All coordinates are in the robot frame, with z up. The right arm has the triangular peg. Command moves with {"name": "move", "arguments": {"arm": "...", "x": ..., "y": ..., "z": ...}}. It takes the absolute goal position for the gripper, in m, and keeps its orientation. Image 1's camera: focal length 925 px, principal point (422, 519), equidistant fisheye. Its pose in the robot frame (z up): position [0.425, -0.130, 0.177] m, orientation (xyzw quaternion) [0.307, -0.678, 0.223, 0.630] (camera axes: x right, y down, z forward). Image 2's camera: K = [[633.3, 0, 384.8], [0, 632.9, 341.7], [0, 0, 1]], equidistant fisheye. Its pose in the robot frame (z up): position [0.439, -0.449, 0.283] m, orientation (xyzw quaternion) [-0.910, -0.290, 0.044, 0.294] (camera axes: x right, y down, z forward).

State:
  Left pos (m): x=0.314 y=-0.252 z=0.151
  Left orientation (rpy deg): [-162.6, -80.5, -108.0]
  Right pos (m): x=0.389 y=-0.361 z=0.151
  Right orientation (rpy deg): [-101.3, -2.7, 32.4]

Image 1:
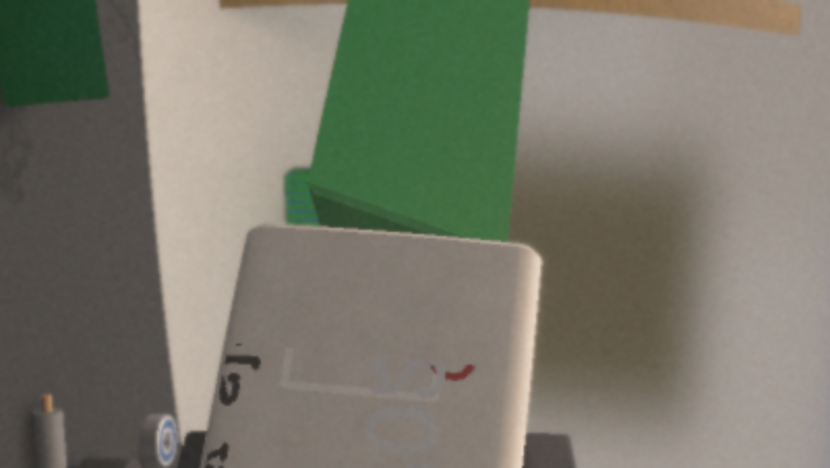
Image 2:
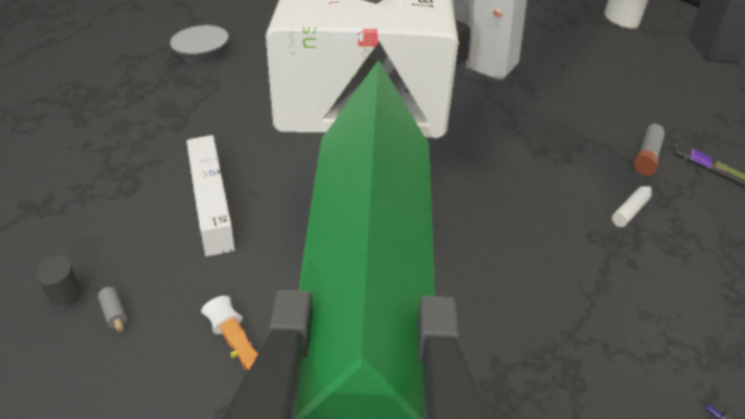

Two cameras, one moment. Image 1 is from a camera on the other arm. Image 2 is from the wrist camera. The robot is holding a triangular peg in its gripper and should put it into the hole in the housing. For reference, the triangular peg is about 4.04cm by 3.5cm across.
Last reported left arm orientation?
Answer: [-162.6, -80.5, -108.0]

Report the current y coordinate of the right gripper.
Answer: -0.361

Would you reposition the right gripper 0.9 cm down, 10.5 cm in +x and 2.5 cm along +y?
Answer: {"name": "move", "arguments": {"arm": "right", "x": 0.494, "y": -0.336, "z": 0.142}}
